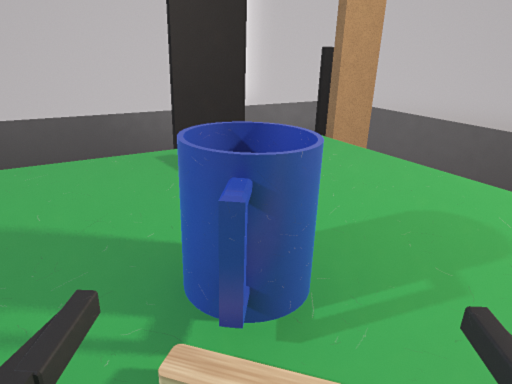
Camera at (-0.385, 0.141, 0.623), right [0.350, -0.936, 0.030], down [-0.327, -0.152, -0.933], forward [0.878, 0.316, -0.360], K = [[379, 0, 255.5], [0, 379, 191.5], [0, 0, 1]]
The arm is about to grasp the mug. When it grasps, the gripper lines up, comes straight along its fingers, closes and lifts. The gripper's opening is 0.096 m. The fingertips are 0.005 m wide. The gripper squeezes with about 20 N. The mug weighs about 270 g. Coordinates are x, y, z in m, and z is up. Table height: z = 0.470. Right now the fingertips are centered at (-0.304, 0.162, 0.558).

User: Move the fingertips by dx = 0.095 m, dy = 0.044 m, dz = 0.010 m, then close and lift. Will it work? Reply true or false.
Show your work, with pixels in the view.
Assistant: Open fingertips: (159, 158) and (346, 164)
Their height above the table: 0.097 m
Way in: clear.
The fingers overlap it by 0.006 m from their tips.
They only catch its edge, so the first finger pushes it aside.
Answer: false

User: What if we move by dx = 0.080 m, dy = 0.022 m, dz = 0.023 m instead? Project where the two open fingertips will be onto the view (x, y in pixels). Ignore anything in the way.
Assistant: (179, 143) and (394, 151)

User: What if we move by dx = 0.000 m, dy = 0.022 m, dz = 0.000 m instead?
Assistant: (37, 282) and (375, 296)

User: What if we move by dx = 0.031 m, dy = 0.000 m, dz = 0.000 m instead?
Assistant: (165, 248) and (449, 259)

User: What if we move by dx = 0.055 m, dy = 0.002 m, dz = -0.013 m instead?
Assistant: (196, 248) and (432, 257)

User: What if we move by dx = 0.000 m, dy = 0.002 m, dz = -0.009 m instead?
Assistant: (97, 326) and (445, 341)
